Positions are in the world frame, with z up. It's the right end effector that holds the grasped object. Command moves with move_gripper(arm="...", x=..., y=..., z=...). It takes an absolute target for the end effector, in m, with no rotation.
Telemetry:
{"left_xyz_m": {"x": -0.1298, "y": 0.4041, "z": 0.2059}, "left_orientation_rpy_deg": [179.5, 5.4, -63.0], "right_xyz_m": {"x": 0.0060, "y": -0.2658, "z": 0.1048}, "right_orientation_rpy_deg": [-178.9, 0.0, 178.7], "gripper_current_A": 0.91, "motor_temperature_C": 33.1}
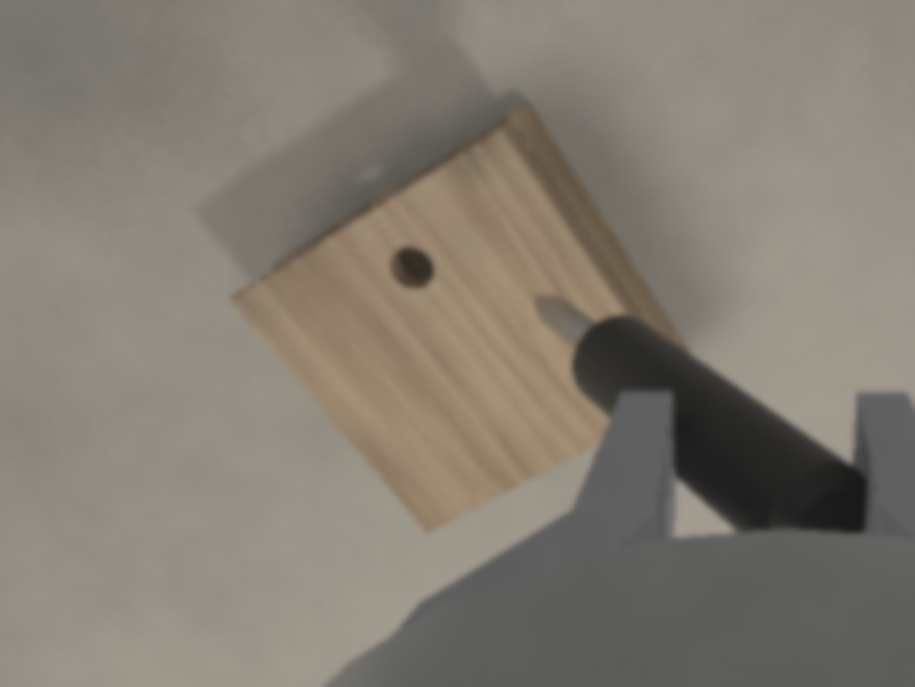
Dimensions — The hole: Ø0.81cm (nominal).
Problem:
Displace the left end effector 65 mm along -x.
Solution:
move_gripper(arm="left", x=-0.1948, y=0.4041, z=0.2059)
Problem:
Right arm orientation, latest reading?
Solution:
[-178.9, 0.0, 178.7]
